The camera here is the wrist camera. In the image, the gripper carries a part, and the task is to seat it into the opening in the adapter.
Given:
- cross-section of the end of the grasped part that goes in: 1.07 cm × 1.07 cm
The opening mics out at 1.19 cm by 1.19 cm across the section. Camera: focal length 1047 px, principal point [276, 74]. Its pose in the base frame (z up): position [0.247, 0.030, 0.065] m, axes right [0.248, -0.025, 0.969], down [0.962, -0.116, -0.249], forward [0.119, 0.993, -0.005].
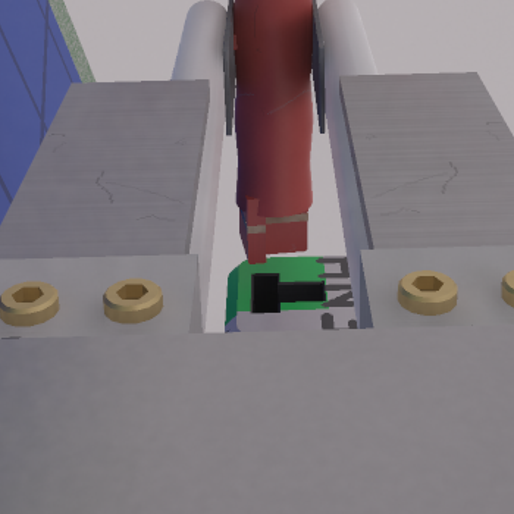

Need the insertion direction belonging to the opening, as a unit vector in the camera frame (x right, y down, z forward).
[0.02, 0.94, 0.34]

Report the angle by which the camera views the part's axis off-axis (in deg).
62.5

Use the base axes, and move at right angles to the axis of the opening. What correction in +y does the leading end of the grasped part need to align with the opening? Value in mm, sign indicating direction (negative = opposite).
-5.4

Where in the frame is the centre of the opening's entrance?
[288, 291]

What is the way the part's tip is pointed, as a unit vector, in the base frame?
[0.95, 0.20, -0.23]

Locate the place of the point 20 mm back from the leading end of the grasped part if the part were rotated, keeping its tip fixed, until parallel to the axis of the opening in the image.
[271, 141]

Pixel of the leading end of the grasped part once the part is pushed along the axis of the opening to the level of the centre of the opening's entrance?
[275, 275]

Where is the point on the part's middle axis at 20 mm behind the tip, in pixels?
[273, 139]

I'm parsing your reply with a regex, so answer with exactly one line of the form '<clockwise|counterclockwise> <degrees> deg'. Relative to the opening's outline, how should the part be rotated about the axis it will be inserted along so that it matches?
clockwise 9.0 deg

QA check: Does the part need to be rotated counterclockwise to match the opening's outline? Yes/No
No

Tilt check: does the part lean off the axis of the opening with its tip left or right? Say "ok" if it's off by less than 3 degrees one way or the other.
ok

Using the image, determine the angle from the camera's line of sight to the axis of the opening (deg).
58.4

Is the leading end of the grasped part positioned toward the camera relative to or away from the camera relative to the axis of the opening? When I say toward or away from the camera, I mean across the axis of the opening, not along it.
Away

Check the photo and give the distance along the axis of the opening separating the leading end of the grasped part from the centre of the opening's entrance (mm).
5.4

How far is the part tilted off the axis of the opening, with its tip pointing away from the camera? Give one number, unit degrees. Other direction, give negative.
-1.7

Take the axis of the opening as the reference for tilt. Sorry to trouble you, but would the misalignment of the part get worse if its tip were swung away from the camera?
No

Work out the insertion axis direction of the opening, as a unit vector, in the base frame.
[0.95, 0.23, -0.21]

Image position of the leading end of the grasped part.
[274, 247]
